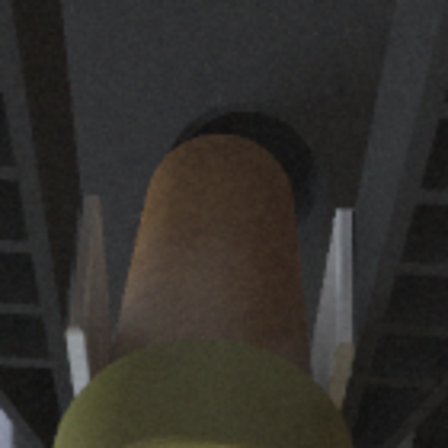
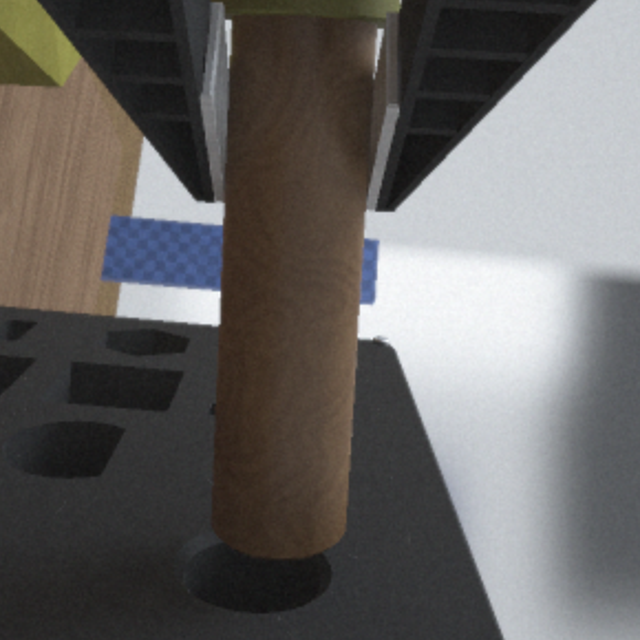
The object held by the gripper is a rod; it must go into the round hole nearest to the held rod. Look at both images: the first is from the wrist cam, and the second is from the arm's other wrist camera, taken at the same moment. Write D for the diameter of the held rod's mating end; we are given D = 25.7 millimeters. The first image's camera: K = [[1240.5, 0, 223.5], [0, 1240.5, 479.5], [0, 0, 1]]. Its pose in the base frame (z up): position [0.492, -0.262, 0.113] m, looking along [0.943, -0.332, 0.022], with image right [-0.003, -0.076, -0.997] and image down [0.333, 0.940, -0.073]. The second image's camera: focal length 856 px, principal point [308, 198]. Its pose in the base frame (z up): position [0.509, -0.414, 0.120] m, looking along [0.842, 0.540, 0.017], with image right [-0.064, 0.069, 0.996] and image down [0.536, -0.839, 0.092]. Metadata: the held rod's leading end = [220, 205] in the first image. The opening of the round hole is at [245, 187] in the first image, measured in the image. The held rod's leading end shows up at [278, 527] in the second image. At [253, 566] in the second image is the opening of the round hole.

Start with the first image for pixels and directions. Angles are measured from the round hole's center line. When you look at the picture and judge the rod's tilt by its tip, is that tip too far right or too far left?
The tip is too far left.
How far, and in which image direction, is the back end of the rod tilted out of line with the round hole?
2° to the right
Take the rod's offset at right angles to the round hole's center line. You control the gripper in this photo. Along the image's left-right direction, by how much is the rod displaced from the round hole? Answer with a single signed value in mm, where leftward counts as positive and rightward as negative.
+4 mm
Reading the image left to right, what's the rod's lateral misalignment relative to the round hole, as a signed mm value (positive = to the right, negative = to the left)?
-4 mm
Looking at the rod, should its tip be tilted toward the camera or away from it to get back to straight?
toward
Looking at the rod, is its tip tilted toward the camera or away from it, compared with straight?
away
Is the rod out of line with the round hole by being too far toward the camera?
No
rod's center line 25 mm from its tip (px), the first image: [217, 254]
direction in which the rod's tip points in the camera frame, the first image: [0.02, -0.50, 0.86]
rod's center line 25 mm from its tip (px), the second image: [284, 402]
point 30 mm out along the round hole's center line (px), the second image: [267, 414]
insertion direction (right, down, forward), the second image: [-0.09, 0.99, 0.11]
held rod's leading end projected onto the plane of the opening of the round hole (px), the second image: [274, 564]
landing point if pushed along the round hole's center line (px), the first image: [222, 191]
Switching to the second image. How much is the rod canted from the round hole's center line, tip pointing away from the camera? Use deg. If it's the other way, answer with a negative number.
+1
